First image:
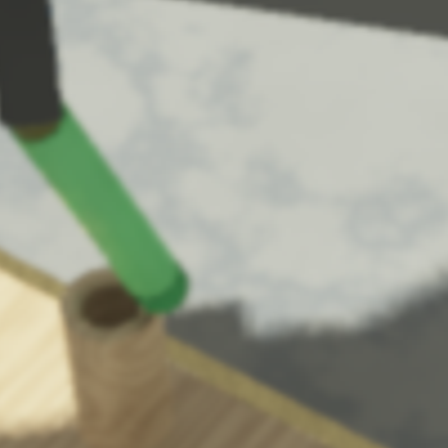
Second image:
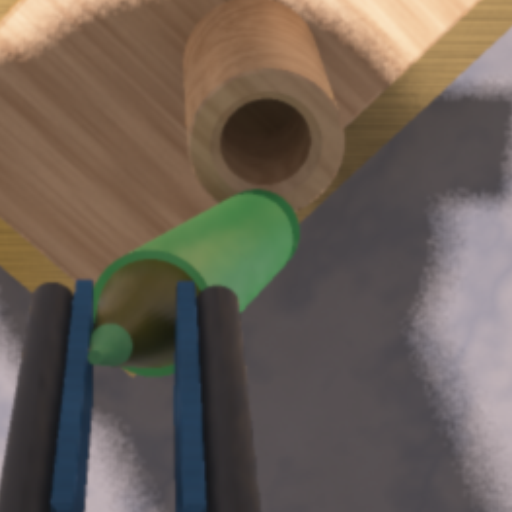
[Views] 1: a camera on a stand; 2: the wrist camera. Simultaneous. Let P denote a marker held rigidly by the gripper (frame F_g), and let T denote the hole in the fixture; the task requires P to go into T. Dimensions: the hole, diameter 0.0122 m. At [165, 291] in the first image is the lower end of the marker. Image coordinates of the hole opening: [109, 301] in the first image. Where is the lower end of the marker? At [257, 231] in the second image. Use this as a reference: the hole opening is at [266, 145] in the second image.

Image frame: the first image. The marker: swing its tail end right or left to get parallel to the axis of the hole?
Right
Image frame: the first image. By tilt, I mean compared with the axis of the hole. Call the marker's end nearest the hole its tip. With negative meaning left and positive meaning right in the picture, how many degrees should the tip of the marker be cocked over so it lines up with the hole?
-16°
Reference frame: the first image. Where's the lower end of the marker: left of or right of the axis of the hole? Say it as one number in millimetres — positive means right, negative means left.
11.6
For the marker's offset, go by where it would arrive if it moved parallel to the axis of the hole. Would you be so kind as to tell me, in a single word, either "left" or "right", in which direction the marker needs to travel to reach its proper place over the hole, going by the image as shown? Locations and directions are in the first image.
left
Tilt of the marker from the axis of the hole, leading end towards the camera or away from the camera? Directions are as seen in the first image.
Away
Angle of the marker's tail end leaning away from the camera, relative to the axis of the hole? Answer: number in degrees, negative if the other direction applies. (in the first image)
-12
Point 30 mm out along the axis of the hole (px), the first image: [96, 201]
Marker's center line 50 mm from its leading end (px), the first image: [79, 174]
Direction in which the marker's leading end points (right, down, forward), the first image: [0.22, 0.51, 0.83]
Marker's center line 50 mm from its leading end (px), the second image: [193, 281]
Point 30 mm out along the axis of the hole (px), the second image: [282, 232]
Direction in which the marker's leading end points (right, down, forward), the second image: [0.20, -0.17, 0.96]
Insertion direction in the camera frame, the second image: [0.01, -0.45, 0.89]
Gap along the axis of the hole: 1.8 mm
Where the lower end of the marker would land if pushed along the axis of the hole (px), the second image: [257, 226]
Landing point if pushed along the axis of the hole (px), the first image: [166, 297]
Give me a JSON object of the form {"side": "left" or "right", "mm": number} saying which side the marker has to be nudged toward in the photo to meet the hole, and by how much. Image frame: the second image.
{"side": "right", "mm": 3.0}
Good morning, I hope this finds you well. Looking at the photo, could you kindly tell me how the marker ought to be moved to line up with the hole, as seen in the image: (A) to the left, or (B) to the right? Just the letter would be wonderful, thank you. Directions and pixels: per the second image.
B
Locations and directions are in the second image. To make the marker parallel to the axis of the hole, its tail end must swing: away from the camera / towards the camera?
Away
